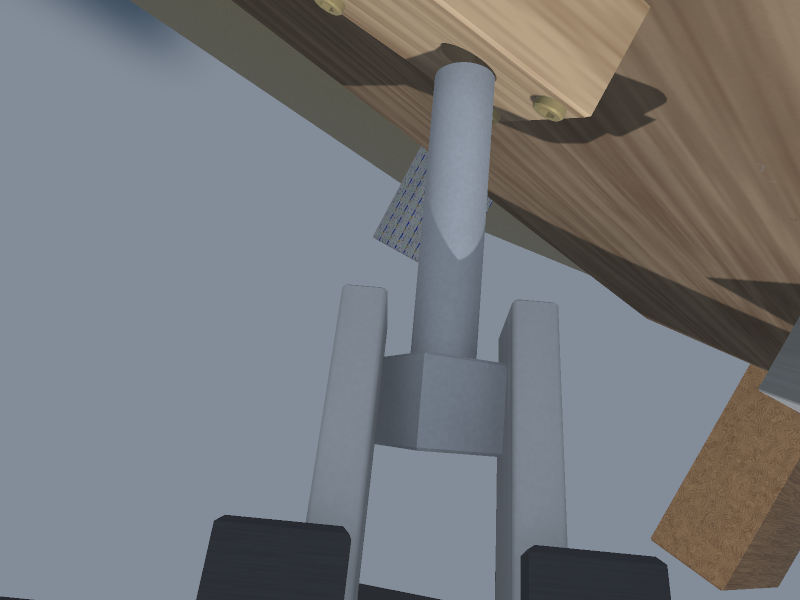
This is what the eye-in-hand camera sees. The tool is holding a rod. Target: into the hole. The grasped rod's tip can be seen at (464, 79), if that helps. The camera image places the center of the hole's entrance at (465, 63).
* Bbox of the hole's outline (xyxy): [438, 45, 492, 81]
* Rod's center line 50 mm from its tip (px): (445, 333)
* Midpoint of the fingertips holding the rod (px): (446, 315)
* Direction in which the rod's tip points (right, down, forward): [0.09, -0.97, 0.21]
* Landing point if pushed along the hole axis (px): (471, 66)
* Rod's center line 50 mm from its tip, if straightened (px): (344, 305)

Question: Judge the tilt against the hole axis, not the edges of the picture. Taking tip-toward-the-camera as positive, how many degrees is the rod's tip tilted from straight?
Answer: -18 degrees

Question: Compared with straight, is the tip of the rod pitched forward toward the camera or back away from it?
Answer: The tip is pitched back away from the camera.

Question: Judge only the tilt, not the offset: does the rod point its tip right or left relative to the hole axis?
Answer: Left
